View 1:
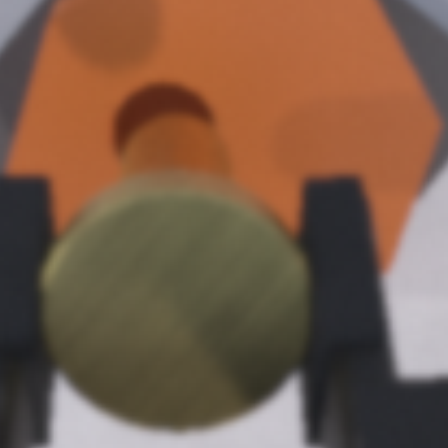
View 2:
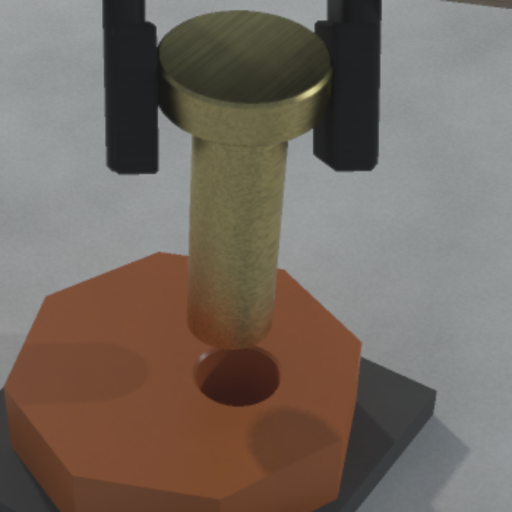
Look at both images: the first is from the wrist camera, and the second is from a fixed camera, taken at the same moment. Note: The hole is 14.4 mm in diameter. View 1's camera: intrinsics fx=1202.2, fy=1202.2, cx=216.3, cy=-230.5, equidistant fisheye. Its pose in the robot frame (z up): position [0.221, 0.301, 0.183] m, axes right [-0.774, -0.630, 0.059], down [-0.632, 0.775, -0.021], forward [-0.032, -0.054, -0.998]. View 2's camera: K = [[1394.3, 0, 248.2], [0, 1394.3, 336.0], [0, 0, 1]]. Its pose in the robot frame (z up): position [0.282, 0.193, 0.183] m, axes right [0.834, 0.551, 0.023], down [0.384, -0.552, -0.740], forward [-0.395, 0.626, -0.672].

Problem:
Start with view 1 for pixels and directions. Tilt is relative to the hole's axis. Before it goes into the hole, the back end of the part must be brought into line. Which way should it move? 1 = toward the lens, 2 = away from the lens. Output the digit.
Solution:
2
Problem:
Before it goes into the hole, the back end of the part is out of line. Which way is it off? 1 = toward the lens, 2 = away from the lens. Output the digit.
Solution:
1
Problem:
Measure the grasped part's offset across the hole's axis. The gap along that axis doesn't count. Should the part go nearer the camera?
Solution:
Yes
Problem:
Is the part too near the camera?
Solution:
No
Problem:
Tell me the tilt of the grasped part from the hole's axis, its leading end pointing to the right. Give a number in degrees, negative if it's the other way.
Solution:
1
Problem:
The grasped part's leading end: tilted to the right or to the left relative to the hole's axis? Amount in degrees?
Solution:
right, 1°
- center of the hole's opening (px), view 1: (164, 132)
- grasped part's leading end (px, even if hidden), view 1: (176, 164)
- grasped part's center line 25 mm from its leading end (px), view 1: (176, 225)
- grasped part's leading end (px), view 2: (229, 325)
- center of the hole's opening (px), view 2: (237, 374)
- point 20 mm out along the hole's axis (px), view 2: (240, 283)
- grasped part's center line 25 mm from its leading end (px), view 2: (236, 205)
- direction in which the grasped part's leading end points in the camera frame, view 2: [-0.05, 0.72, 0.69]
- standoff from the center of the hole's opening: 0.97 cm
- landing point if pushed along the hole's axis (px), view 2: (228, 367)
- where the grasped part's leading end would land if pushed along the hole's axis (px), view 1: (174, 143)
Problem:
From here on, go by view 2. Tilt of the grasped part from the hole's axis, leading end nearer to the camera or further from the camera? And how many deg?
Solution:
further, 1°
